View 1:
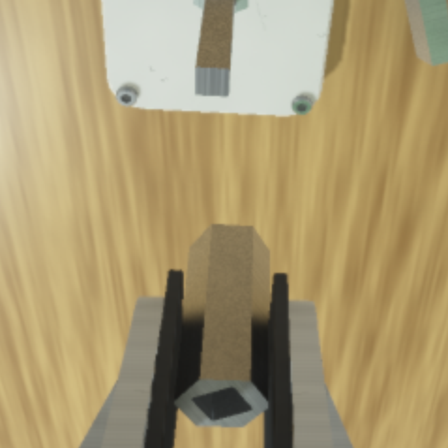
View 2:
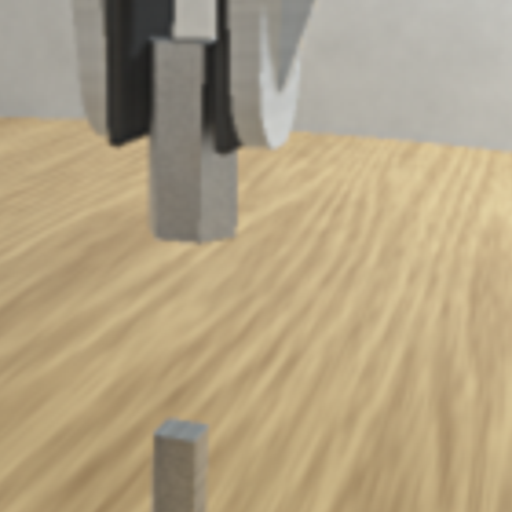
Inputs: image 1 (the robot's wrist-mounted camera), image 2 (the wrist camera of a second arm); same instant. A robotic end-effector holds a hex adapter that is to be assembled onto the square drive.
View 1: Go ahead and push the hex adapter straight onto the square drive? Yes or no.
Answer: No. Roll the hex adapter 28 degrees clockwise, as seen from its tail end. Move the hex adapter 5 mm left and 18 mm closer to the camera. Then slide it straight on.
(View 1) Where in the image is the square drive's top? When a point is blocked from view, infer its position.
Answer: (212,82)
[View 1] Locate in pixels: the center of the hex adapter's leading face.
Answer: (230,247)
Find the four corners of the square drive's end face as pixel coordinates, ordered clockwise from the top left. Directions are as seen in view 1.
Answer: (194,66), (230,68), (228,96), (194,95)
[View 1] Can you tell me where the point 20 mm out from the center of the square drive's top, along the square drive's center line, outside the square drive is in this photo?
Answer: (204,155)
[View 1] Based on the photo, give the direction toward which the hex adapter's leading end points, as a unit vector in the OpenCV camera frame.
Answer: [-0.05, -0.60, 0.80]
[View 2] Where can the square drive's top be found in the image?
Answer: (181,429)
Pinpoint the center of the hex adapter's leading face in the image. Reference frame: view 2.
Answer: (191,234)
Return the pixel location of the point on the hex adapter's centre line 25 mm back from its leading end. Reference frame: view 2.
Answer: (193,65)
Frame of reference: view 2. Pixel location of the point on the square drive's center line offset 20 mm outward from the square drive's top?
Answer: (183,291)
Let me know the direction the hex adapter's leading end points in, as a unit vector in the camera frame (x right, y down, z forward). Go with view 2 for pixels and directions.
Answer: [0.01, 0.90, 0.43]
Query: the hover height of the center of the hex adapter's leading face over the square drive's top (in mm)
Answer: 24 mm
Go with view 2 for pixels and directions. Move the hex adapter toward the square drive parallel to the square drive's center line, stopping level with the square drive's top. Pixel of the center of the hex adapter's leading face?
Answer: (189,382)
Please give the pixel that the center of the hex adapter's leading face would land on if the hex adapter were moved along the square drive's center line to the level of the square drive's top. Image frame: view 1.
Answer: (234,155)
